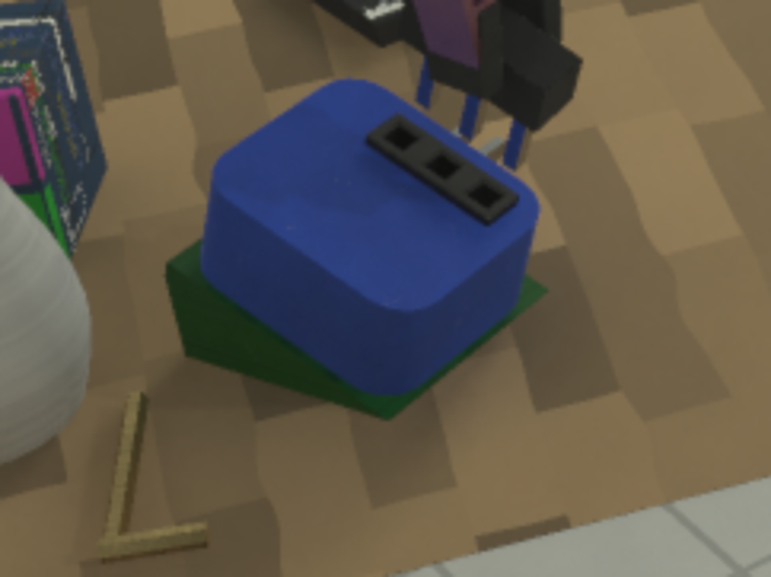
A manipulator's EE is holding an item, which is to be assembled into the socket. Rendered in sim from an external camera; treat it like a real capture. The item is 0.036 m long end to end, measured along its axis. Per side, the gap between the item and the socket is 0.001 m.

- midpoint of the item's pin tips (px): (469, 132)
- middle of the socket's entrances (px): (443, 164)
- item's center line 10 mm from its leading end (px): (476, 103)
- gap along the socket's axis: 1.31 cm
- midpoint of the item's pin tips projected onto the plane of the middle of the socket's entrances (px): (460, 174)
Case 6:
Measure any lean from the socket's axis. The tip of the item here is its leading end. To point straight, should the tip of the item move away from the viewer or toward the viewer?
toward
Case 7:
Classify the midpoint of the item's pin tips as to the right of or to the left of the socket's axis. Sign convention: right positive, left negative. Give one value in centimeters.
0.41
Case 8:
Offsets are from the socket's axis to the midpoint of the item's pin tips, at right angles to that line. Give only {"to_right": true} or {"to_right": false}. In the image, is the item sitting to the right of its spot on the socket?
{"to_right": true}
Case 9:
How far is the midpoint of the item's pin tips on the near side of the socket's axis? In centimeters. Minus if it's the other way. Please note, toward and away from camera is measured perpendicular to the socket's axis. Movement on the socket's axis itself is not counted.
0.20
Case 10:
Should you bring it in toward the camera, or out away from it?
Out away from it
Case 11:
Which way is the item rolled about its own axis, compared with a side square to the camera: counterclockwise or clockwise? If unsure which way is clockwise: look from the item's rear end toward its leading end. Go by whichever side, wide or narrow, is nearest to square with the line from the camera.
clockwise
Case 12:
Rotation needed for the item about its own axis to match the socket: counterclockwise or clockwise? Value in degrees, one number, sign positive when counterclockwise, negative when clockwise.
-2
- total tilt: 7°
